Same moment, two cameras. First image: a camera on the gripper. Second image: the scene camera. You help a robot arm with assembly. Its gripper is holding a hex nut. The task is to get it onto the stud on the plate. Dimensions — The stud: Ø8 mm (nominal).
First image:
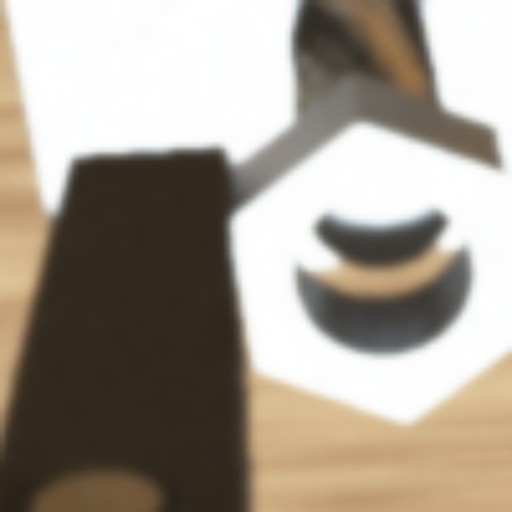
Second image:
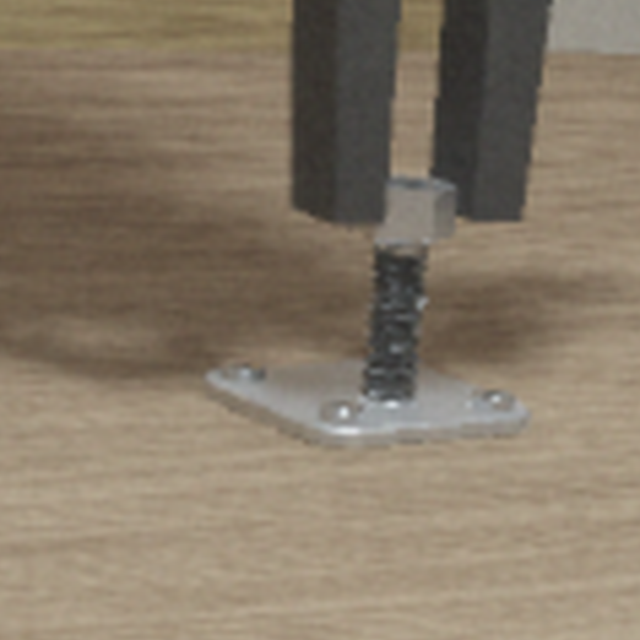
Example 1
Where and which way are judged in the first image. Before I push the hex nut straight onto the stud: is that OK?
Yes. It's lined up and straight, so slide it straight on.
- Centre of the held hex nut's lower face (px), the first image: [376, 212]
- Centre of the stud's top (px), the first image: [378, 200]
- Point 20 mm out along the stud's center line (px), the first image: [402, 393]
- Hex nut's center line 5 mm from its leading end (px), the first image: [381, 257]
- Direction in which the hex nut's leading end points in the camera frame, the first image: [0.01, -0.25, 0.97]
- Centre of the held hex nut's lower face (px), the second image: [400, 232]
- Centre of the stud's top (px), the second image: [400, 243]
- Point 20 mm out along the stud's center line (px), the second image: [412, 95]
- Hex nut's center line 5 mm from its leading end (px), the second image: [403, 196]
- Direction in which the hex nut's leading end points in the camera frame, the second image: [-0.09, 0.97, 0.23]
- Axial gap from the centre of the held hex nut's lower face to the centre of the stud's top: 1.4 mm
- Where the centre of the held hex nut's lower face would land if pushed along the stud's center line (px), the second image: [399, 243]
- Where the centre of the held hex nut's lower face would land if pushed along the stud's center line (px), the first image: [374, 200]
